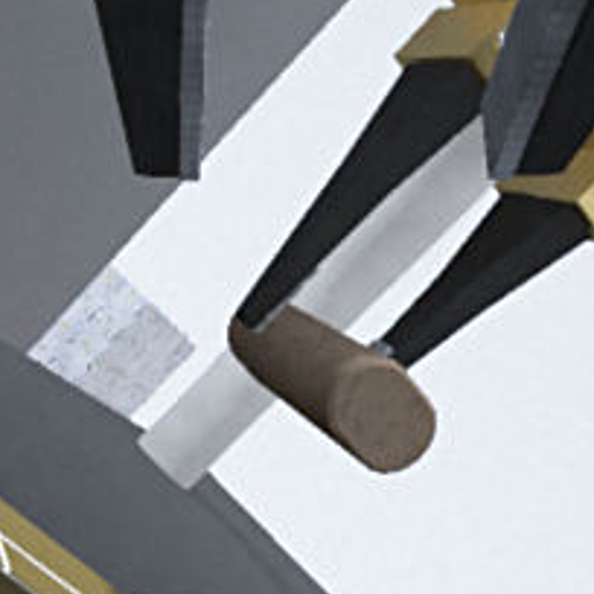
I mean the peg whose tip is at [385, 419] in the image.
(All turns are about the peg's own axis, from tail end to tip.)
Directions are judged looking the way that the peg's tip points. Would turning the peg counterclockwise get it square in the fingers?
No
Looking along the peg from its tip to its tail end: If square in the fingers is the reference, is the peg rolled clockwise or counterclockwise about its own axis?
Clockwise
